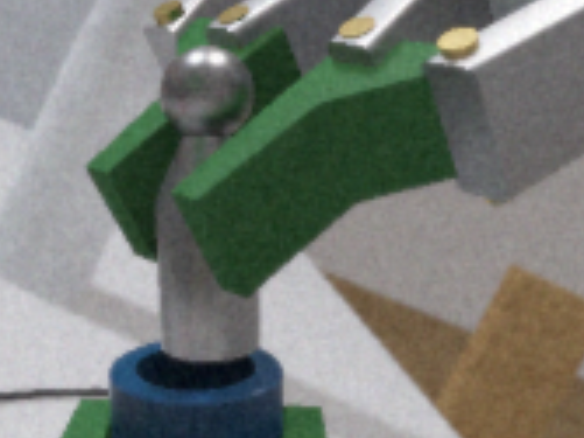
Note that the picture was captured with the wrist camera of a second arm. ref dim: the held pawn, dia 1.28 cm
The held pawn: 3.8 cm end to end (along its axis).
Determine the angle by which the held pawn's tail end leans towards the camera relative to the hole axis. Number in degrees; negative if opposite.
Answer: -2
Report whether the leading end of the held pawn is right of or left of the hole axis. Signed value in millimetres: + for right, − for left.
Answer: 2.0
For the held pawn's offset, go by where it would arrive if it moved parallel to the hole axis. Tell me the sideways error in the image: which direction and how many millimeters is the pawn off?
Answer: Right, 2.0 mm
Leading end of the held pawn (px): (210, 347)
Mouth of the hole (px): (195, 367)
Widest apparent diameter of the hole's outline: 121 px
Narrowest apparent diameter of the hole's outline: 45 px
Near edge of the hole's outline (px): (195, 390)
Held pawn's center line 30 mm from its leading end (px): (206, 110)
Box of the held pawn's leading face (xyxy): [165, 333, 256, 363]
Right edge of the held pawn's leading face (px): (256, 346)
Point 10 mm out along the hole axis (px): (194, 291)
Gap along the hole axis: 2.5 mm
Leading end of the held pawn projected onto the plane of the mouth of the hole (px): (211, 366)
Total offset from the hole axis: 2.0 mm
